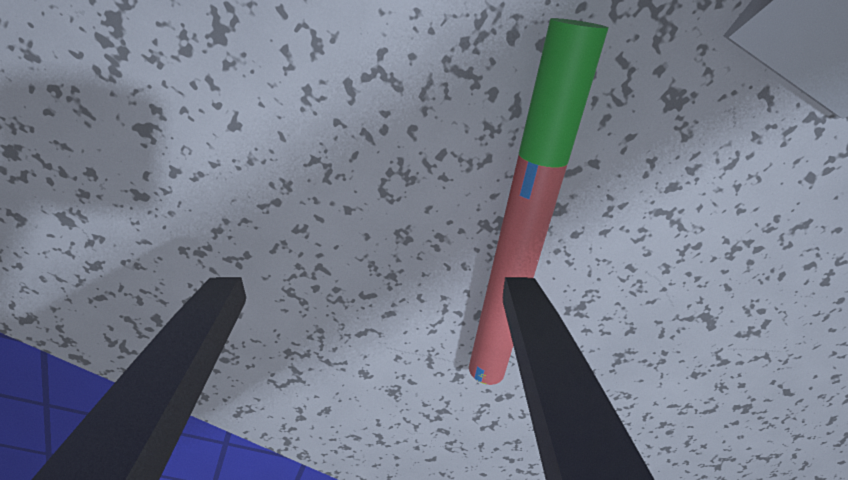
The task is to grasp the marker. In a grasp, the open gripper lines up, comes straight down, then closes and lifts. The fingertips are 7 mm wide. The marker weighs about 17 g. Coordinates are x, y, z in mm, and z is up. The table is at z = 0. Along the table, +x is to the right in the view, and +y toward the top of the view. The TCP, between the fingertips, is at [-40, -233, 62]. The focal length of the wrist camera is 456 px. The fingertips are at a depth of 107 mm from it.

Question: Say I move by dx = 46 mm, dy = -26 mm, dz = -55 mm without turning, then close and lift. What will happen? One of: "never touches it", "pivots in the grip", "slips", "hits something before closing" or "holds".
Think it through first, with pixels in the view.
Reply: Open fingertips: [431, 249] and [596, 250]
Their height above the table: 7 mm
Way in: clear.
The fingers overlap it by 9 mm from their tips.
Width at the pads: 16 mm
Once gripped, the pads press on it about 5° from head-on.
Weight: about 17 g
Center of mass: [522, 234], 7 mm horizontally from the middle of where it's gripped
The pads can hold that.
Answer: holds

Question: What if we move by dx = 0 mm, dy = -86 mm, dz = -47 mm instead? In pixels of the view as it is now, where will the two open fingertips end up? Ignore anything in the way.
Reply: [322, 380] and [467, 380]

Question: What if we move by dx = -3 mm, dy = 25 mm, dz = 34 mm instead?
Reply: [109, 295] and [534, 295]

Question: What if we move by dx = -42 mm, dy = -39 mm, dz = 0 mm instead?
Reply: [123, 399] and [342, 398]

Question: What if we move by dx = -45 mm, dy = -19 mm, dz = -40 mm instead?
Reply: [159, 259] and [344, 259]

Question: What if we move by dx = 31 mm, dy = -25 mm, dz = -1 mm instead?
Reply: [383, 358] and [610, 357]

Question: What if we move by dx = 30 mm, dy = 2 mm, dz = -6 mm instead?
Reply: [372, 263] and [620, 264]

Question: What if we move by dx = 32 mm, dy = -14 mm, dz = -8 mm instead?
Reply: [385, 309] and [612, 309]

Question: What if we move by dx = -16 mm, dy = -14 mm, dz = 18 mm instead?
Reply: [155, 392] and [436, 391]
